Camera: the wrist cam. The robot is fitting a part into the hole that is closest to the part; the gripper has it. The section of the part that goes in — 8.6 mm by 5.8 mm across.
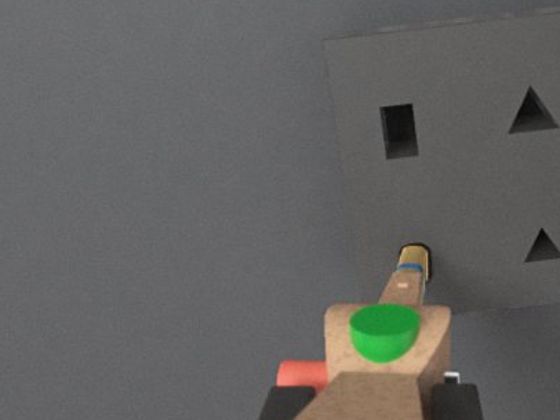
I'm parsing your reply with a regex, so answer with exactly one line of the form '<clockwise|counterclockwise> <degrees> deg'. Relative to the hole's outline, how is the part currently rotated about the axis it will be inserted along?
clockwise 6 deg

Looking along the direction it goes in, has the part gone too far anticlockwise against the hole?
No

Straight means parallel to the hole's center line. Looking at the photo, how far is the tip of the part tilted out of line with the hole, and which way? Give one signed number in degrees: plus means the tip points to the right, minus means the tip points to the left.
6°

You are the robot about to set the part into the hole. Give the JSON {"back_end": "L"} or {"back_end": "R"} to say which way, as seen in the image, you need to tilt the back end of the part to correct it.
{"back_end": "R"}

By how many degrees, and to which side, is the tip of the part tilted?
6° to the right

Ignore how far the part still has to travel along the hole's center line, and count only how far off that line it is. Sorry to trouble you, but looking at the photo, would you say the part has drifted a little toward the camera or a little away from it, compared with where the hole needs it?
toward

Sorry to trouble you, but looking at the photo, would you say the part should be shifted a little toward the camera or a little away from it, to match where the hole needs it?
away

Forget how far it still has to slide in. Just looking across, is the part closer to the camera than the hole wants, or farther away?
closer
